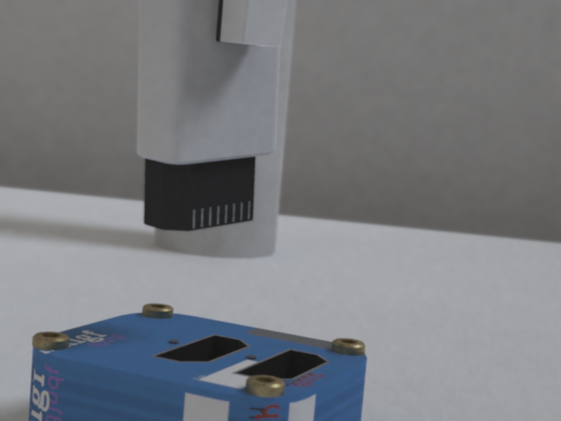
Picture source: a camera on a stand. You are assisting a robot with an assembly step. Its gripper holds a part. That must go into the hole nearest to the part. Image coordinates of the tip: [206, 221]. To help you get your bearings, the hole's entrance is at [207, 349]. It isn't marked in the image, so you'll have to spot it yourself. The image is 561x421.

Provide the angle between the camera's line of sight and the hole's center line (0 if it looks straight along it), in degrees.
76°
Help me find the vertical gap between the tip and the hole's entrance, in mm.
24.3 mm
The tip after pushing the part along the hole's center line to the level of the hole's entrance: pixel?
[196, 345]
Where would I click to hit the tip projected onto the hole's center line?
[216, 224]
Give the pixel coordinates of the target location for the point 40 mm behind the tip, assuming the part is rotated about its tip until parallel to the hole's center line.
[222, 9]
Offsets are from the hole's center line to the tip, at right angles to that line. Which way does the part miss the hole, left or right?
left
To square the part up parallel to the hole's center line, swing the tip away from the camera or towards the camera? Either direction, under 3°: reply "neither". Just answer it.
Towards
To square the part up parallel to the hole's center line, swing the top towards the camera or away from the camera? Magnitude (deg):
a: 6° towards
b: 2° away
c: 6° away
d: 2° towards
c
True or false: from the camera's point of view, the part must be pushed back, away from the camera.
False
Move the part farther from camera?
No
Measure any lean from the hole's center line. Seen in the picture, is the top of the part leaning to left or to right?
left
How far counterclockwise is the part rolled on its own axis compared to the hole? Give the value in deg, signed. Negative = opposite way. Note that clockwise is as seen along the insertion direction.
-20
